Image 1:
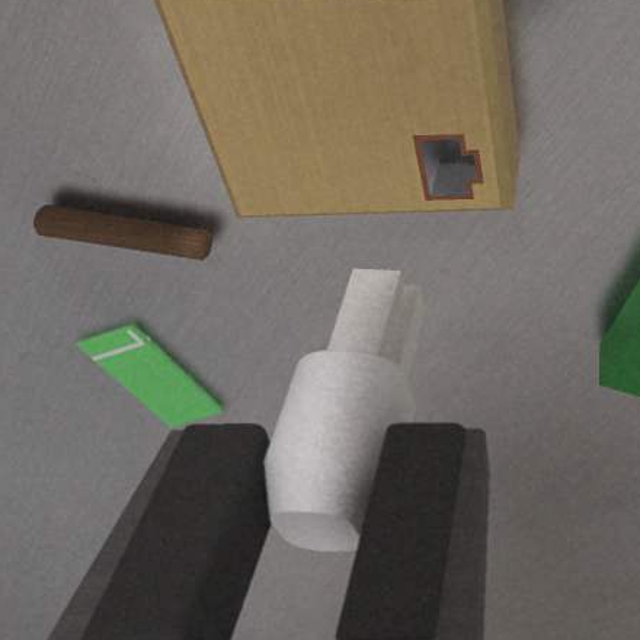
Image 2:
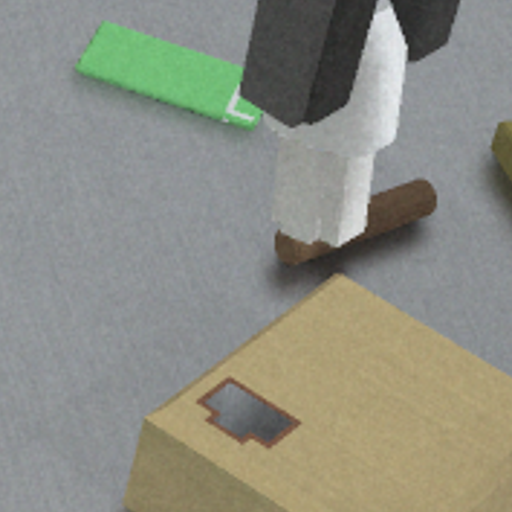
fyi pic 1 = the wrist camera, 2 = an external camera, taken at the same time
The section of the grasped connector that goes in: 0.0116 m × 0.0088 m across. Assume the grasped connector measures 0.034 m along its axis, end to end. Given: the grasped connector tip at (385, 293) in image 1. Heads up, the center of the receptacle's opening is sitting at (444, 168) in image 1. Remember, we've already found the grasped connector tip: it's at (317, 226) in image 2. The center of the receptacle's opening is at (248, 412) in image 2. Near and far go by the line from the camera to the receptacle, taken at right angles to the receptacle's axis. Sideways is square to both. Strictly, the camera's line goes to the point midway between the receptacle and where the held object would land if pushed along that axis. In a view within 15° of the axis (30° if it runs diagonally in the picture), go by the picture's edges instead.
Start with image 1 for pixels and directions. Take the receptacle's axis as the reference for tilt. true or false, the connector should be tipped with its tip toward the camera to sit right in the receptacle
false
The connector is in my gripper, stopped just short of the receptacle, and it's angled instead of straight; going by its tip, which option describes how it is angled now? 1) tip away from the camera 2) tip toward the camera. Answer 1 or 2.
2
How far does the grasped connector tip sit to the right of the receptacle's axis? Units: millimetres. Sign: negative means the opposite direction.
-3.6
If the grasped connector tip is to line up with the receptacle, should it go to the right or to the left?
right
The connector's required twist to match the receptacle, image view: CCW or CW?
CCW
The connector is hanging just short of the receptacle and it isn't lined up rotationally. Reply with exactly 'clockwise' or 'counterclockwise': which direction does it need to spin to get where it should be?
counterclockwise
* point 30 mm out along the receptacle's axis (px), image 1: (415, 280)
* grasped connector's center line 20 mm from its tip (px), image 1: (349, 419)
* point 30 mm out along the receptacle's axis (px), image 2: (293, 253)
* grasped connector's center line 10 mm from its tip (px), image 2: (325, 162)
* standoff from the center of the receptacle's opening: 33.5 mm
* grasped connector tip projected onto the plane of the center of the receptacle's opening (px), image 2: (266, 404)
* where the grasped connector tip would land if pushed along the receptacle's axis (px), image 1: (423, 165)
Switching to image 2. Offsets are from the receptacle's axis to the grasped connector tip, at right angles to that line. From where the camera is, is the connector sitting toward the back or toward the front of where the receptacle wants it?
back
